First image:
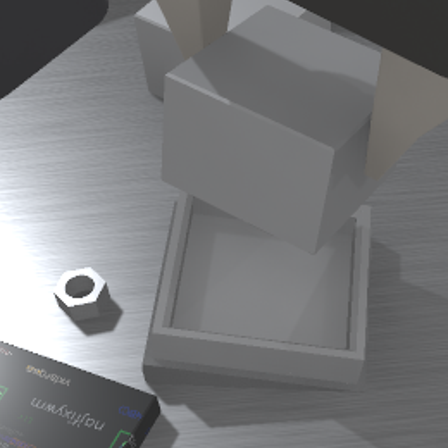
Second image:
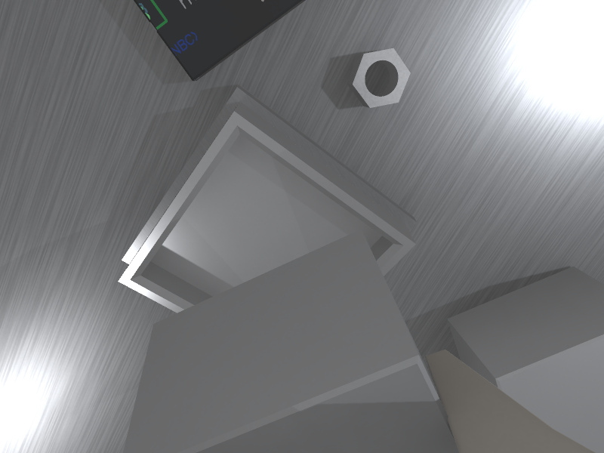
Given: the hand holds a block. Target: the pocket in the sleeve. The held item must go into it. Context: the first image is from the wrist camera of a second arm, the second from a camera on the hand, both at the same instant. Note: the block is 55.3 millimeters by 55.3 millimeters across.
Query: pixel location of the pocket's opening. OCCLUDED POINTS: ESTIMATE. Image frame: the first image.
(268, 265)
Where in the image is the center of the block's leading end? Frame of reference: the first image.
(282, 176)
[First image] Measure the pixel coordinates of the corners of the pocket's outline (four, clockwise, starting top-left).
(193, 191), (357, 213), (350, 346), (169, 322)
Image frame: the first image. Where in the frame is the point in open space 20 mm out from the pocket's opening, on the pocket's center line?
(274, 224)
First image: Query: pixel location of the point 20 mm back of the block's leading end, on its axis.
(290, 122)
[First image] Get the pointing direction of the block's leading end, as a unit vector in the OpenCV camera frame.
[-0.14, 0.65, 0.75]
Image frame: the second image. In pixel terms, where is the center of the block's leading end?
(302, 344)
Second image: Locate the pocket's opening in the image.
(265, 262)
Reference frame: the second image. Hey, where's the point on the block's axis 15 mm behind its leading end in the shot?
(310, 392)
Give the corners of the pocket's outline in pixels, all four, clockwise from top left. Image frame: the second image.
(239, 135), (394, 246), (284, 358), (138, 278)
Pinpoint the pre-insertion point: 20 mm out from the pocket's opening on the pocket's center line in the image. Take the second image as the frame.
(260, 301)
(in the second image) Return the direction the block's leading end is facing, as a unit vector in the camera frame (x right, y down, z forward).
[-0.13, -0.53, 0.84]
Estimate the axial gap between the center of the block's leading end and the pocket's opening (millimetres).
26.9
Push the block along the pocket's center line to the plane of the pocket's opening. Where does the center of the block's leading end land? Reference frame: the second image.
(300, 287)
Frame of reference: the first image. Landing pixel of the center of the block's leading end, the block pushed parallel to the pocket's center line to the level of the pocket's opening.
(274, 233)
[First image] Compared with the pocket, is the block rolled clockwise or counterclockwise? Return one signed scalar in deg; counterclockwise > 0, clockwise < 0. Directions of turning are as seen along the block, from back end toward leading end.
-27
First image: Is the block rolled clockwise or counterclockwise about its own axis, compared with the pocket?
clockwise
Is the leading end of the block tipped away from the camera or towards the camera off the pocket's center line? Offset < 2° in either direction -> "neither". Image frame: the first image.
towards
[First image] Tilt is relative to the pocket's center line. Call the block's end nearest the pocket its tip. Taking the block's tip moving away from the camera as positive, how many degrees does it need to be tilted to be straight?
8°
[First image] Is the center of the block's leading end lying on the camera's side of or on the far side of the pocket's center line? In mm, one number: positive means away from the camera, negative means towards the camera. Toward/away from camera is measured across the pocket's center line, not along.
14.8
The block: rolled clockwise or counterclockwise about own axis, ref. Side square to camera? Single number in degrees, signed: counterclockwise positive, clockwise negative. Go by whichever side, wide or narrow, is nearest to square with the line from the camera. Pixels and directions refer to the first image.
-26
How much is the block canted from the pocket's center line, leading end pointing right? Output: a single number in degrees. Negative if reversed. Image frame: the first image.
-1
